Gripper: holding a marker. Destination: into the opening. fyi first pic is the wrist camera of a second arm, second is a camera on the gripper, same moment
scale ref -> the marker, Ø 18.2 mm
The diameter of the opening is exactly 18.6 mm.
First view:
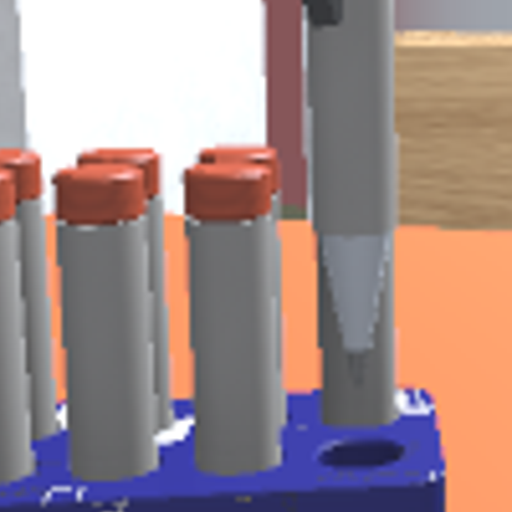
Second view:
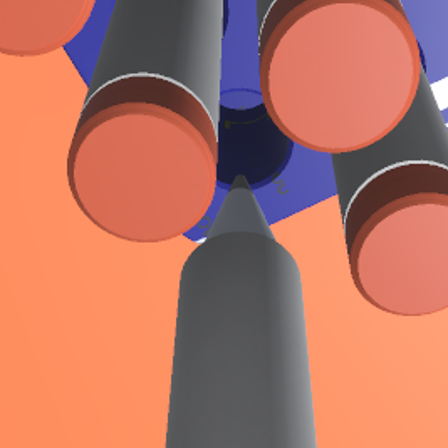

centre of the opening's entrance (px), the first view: (359, 452)
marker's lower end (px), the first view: (358, 386)
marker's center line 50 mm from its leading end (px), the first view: (353, 161)
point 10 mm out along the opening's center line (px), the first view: (358, 409)
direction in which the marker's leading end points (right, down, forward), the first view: [0.00, 0.98, 0.18]
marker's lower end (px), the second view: (240, 179)
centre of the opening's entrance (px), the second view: (240, 141)
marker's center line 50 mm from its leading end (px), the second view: (240, 343)
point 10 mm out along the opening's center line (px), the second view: (240, 165)
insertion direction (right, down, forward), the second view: [0.00, -0.68, 0.74]
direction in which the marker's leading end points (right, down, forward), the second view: [0.00, -0.68, 0.74]
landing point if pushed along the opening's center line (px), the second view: (240, 142)
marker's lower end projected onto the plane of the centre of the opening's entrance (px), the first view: (360, 452)
